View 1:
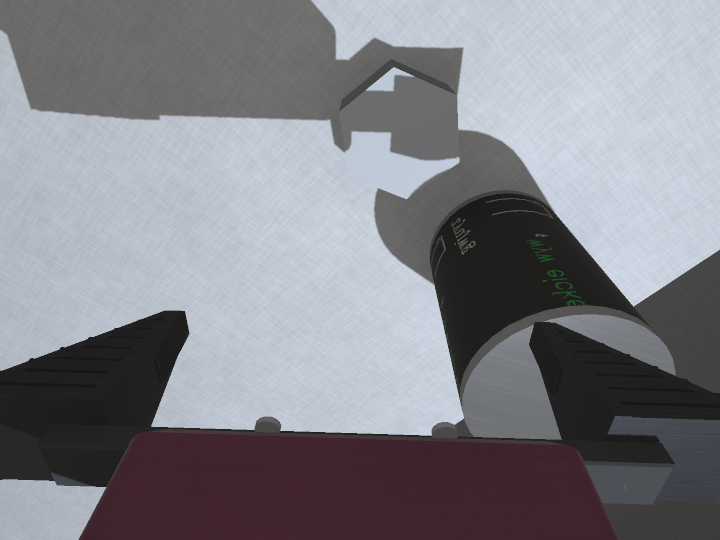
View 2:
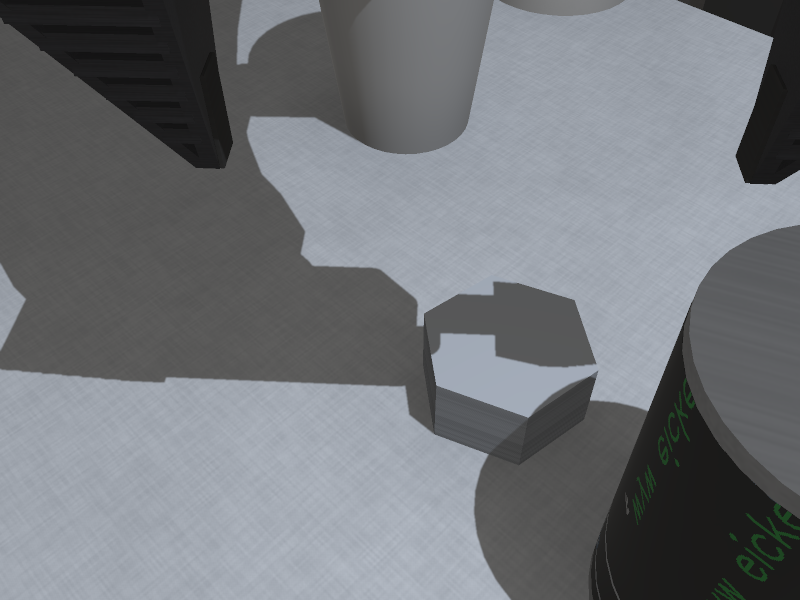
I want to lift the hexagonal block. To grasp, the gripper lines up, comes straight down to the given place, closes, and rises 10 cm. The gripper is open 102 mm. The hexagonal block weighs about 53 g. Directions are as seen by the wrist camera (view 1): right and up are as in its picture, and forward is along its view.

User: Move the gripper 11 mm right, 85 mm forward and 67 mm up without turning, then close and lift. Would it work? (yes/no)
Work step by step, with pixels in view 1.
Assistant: Open fingertips: (274, 162) and (488, 168)
Their height above the table: 15 mm
Way in: clear.
The fingers overlap it by 12 mm from their tips.
Width at the pads: 48 mm
Once gripped, the pads press on it about 30° from head-on.
Weight: about 53 g
Center of mass: (398, 129), 17 mm horizontally from the middle of where it's gripped
The pads can hold that.
Answer: yes

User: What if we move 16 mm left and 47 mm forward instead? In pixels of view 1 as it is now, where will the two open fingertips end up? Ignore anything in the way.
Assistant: (190, 309) and (447, 317)

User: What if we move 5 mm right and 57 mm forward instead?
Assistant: (248, 306) and (492, 314)

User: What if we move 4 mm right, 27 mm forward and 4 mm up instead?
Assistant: (227, 303) and (516, 312)

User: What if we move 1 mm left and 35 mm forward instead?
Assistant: (219, 312) and (494, 321)
